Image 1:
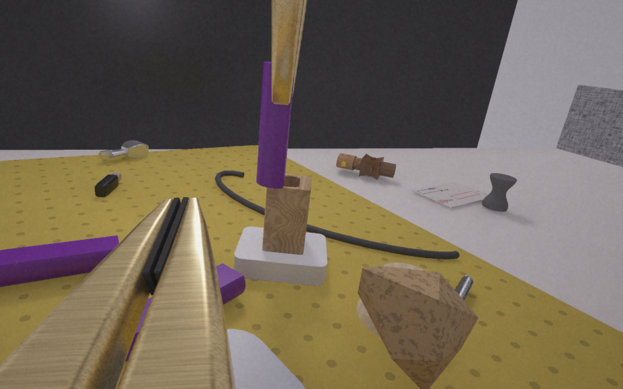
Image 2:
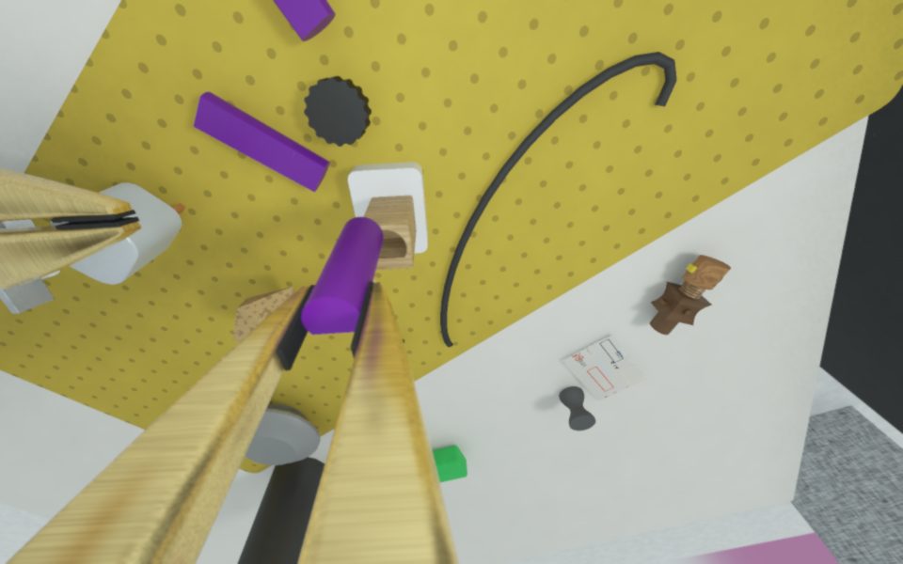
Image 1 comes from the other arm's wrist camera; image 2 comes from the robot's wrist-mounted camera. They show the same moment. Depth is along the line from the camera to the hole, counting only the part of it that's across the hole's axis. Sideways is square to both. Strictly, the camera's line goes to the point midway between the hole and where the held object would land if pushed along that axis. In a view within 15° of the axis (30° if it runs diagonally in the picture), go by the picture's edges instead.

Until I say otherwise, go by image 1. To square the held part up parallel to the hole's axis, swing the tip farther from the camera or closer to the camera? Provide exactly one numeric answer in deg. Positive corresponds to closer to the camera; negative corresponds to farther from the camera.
-1
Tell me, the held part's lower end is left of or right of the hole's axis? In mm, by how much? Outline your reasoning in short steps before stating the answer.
Tip at [273, 182], hole at [290, 180]
Gap along the axis ≈ 1.6 mm
Pushed straight in, it lands at [273, 184]
Its miss has a component of 16.0 px left
Scale that way ≈ 1.56 px/mm
Offset = 16.0 / 1.56 = 10.3 mm
Final answer: Left, 10.3 mm
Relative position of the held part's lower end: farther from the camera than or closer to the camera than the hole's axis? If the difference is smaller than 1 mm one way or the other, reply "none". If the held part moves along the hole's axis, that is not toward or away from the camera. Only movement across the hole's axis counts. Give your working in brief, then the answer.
Image 1: tip at [273, 182], hole at [290, 180]
Image 2: tip at [363, 235], hole at [386, 248]
Let g be the gap along the axis, d the offset away from image 1's camera, and s the offset to the right in image 1
s ≈ -10.3 mm
In image 1 it looks -2.1 mm out along the axis: 0.94 g + 0.33 d + 0.01 s = -2.1
In image 2 it looks -13.8 mm across the axis (right is positive): 0.92 d + 0.39 s = -13.8
Solving: g = 1.6 mm, d = -10.6 mm
Final answer: Closer
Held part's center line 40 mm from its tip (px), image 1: [278, 118]
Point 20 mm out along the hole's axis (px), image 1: [292, 151]
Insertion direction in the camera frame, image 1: [-0.10, 0.93, 0.36]
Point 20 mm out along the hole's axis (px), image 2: [382, 267]
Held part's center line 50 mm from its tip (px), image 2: [344, 288]
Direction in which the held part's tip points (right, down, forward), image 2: [-0.05, -0.56, 0.83]
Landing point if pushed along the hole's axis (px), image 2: [363, 234]
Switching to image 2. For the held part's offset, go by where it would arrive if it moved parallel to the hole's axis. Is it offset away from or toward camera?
Toward
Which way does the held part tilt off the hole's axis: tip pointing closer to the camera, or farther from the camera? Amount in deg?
0 degrees
